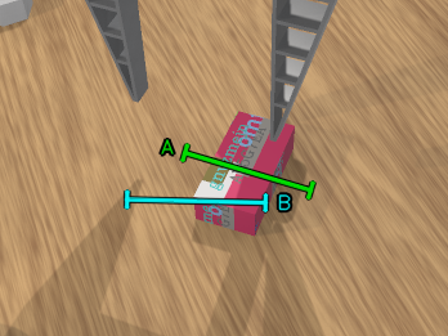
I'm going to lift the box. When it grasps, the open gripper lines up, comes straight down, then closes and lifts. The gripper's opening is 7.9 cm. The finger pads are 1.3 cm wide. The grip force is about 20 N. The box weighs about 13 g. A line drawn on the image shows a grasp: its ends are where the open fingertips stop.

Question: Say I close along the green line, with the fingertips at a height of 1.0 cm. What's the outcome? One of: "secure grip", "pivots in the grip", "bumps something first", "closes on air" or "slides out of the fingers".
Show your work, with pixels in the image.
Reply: Open fingertips: [185, 152] and [310, 190]
Way in: clear.
The fingers overlap it by 1.0 cm from their tips.
Width at the pads: 3.6 cm
Once gripped, the pads press on it head-on.
Weight: about 13 g
Center of mass: [246, 171], 0.1 cm horizontally from the middle of where it's gripped
The pads can hold that.
Answer: secure grip
